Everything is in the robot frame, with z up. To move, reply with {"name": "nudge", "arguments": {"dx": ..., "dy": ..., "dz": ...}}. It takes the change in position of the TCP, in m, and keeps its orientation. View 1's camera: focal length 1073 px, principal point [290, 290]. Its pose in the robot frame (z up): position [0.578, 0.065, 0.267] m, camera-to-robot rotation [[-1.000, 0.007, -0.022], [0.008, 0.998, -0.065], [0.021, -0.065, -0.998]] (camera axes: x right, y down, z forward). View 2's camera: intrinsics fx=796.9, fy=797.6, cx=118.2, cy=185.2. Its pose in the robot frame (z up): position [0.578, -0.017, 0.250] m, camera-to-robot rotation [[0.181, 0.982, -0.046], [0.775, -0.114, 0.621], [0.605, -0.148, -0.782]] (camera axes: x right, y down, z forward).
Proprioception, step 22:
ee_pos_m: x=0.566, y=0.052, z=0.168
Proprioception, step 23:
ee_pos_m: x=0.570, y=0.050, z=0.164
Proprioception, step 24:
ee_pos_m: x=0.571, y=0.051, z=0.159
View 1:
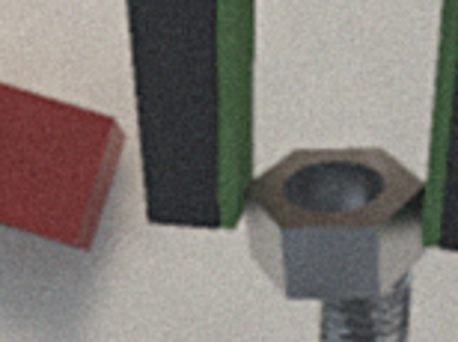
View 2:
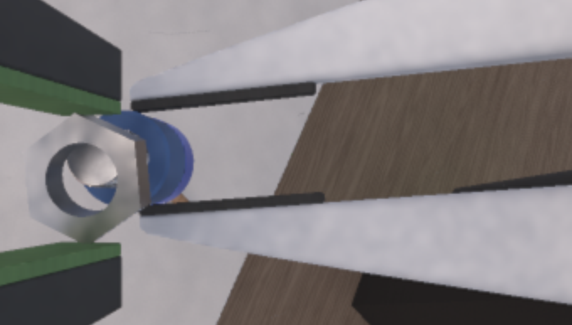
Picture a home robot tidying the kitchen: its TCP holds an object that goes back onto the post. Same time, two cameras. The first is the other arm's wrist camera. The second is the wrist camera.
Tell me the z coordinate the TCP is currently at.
0.159 m

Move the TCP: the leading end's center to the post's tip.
{"name": "nudge", "arguments": {"dx": -0.003, "dy": 0.001, "dz": 0.000}}

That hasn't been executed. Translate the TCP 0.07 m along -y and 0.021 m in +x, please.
{"name": "nudge", "arguments": {"dx": 0.021, "dy": -0.070, "dz": 0.000}}
